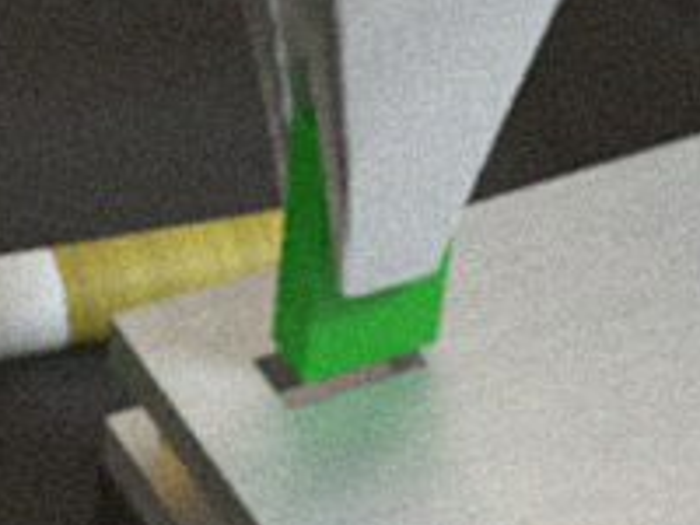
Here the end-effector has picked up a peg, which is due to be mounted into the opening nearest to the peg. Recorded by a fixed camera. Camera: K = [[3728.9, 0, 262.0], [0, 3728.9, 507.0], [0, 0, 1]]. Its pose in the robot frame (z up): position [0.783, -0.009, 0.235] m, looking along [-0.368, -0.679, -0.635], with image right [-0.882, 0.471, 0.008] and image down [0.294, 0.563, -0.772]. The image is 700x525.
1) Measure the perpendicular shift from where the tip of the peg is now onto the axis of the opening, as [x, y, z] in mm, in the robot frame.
[1.7, 0.6, -0.1]
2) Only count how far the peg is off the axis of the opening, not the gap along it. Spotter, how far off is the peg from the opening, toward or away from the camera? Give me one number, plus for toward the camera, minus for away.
-1.4 mm
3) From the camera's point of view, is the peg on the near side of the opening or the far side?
The far side.
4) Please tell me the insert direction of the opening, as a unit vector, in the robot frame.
[0.00, -0.12, -0.99]
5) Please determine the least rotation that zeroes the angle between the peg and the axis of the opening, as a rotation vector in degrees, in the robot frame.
[1, 0, 0]
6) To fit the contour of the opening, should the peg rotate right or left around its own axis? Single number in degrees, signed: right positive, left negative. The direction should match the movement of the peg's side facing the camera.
1
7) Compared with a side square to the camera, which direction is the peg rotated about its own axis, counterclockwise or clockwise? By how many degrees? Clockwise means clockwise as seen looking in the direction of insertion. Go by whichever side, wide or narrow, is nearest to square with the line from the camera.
Counterclockwise, 33°
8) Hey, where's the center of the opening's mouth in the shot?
(340, 362)
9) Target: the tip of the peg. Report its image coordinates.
(354, 343)
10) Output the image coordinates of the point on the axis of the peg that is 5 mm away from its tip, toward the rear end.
(359, 302)
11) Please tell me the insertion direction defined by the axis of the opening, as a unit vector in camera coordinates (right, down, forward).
[-0.06, 0.70, 0.71]
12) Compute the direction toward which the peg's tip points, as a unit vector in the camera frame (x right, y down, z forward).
[-0.07, 0.69, 0.72]
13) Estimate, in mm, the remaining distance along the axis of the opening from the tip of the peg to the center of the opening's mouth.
1.2 mm
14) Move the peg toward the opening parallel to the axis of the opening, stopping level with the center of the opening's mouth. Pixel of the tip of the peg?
(353, 352)
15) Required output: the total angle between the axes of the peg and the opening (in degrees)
1°
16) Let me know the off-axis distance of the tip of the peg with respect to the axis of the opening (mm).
1.8 mm
